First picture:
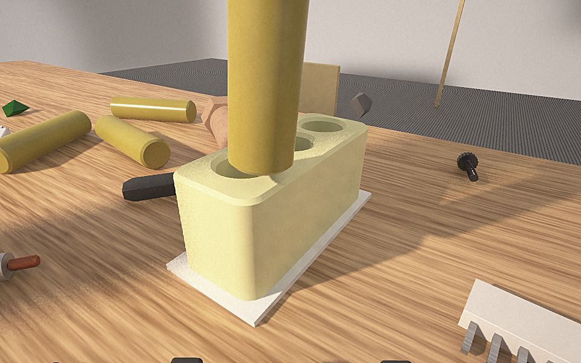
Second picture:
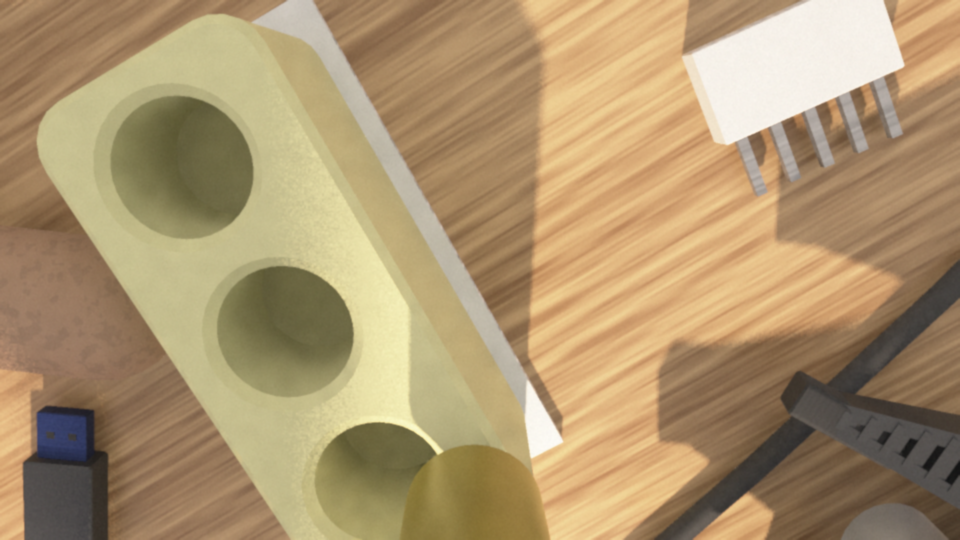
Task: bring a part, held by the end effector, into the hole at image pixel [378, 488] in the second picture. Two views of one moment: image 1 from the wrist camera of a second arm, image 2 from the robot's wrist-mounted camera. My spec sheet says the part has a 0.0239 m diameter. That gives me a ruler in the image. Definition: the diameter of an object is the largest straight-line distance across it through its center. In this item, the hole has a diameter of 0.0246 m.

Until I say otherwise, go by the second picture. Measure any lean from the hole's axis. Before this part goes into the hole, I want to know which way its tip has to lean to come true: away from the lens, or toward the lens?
Toward the lens

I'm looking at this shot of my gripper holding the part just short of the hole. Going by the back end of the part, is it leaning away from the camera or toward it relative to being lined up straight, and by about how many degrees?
Toward the camera, 3.8°

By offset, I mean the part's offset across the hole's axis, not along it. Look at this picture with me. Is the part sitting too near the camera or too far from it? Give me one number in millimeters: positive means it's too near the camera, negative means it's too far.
+2.7 mm

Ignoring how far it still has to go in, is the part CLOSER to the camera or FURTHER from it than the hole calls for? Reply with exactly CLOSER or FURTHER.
CLOSER

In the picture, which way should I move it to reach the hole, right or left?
left

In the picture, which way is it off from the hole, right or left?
right

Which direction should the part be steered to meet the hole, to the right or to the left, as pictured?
It should be steered to the left.
